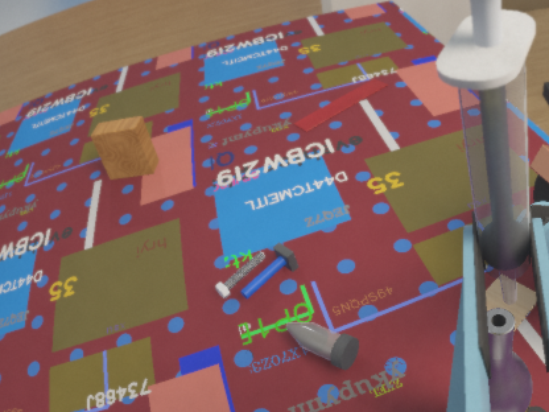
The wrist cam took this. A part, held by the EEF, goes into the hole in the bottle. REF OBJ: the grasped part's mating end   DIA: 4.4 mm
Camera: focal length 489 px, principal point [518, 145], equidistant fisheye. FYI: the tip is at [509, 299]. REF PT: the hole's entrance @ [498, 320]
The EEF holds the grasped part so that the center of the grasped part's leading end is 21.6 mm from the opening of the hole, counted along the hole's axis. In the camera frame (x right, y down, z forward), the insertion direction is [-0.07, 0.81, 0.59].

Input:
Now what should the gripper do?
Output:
Tilt the part's tail end 6° to the right and 5° away from the viewer, pivoting on its tip. Move the part 2.7 mm to the left and 7.1 mm away from the viewer. Then slide it straight in.
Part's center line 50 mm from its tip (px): [497, 160]
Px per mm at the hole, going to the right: 3.3
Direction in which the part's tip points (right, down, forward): [0.03, 0.75, 0.65]
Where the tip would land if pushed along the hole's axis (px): [506, 340]
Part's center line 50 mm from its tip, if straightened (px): [524, 147]
